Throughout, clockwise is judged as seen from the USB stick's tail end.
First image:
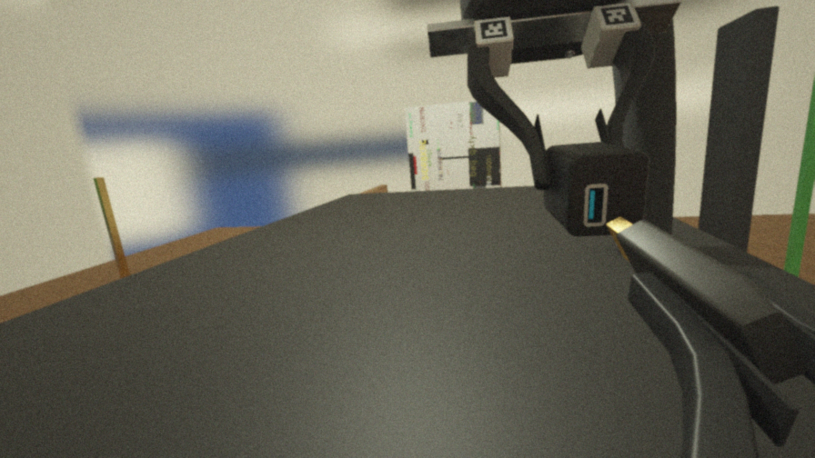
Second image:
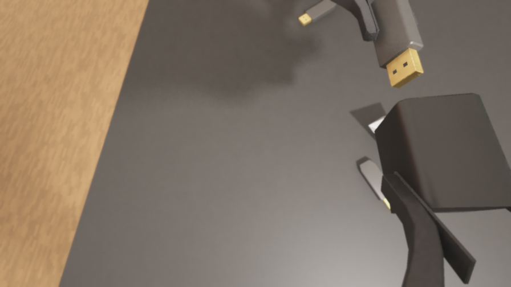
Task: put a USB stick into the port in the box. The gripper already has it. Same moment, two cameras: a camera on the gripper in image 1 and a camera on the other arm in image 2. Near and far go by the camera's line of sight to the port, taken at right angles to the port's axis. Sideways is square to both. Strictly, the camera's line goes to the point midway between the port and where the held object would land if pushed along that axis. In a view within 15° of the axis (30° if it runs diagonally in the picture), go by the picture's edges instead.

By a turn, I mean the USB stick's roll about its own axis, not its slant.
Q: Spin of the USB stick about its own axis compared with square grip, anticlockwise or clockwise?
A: Anticlockwise
